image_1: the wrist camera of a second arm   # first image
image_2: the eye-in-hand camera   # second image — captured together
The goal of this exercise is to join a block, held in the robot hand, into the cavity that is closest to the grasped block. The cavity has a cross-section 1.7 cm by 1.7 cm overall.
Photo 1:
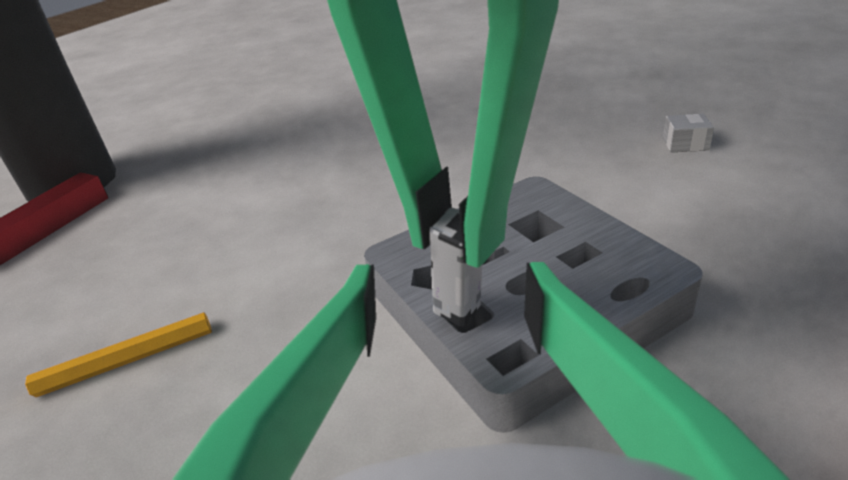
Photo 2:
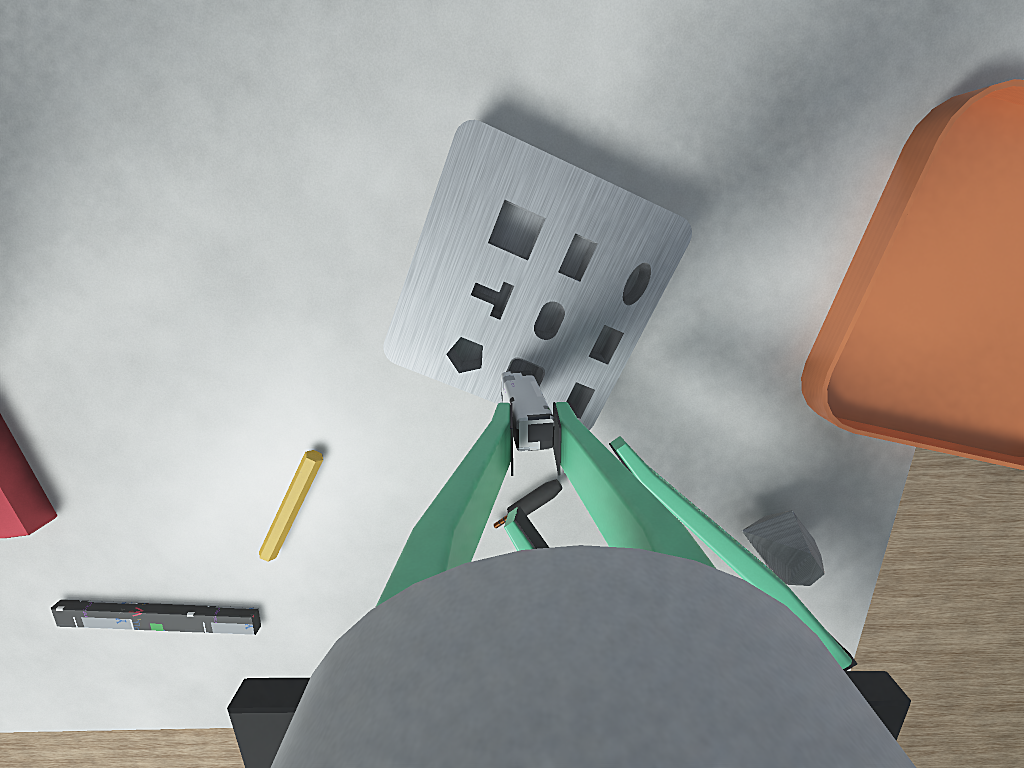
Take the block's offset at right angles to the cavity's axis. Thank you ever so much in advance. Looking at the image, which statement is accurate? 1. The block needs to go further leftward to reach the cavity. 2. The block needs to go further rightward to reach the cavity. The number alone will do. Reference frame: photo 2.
2

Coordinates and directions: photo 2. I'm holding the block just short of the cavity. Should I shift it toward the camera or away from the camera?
I should shift it toward the camera.

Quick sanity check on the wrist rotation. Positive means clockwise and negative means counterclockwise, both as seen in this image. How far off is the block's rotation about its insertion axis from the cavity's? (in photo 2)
-24°

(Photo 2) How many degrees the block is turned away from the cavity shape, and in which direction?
24° counterclockwise

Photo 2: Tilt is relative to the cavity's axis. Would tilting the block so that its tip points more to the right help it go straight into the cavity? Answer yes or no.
yes

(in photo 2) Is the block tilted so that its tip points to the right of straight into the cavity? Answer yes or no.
no

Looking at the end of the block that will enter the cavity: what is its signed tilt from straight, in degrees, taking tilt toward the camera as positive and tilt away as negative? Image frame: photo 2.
6°

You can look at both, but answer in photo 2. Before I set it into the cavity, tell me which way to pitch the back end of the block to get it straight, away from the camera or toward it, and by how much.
Toward the camera by 6°
